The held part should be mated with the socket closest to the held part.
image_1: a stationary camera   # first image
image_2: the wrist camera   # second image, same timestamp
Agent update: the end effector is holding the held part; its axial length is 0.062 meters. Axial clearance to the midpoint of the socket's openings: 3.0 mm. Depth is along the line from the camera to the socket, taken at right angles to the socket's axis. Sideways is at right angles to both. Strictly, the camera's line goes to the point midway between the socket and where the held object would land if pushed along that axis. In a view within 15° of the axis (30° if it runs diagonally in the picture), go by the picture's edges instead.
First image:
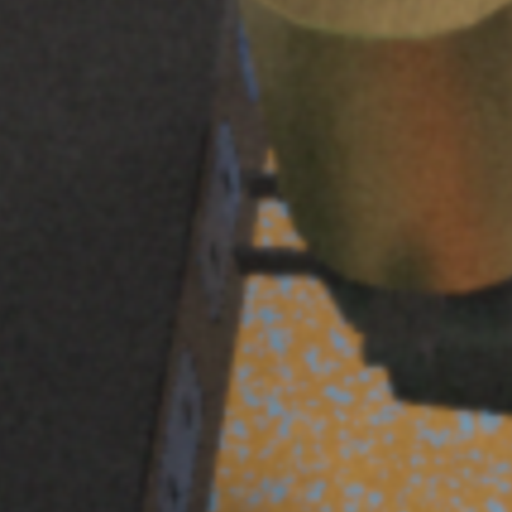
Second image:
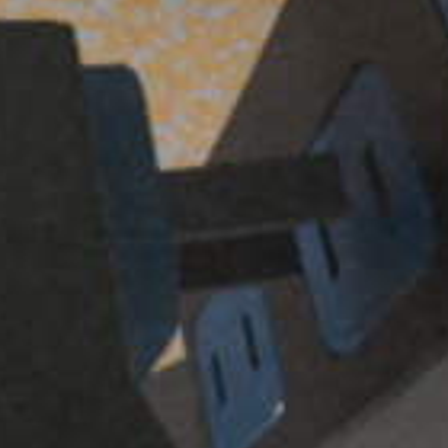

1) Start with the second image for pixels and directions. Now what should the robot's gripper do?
It's lined up and straight, so guide it straight in.

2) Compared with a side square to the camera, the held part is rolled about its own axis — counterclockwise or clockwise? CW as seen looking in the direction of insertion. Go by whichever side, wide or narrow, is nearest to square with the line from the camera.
Counterclockwise

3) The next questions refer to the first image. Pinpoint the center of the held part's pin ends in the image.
x=241, y=222

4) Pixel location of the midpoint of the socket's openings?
x=220, y=219

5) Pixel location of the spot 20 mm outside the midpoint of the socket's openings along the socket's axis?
x=355, y=226

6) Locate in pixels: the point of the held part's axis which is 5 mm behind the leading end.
x=275, y=223

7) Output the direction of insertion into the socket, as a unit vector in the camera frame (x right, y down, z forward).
[-1.00, -0.05, 0.04]

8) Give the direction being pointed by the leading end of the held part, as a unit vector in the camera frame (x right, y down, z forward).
[-1.00, -0.05, 0.04]

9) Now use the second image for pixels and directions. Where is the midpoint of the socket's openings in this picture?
x=351, y=216

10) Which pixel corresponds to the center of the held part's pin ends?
x=318, y=218

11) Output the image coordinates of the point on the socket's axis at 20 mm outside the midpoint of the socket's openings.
x=127, y=243

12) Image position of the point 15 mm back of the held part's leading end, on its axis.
x=150, y=238

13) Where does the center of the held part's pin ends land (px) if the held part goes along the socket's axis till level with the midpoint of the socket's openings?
x=350, y=212

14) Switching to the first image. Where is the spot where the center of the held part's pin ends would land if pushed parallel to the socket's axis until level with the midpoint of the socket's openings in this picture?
x=221, y=221
